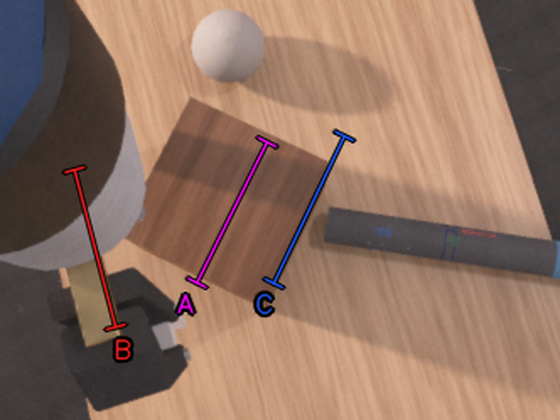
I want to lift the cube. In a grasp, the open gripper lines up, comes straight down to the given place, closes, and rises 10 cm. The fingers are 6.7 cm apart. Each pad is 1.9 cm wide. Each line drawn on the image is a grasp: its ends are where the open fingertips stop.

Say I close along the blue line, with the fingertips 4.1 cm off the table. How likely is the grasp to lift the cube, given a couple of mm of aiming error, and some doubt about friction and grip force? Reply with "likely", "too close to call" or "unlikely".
unlikely
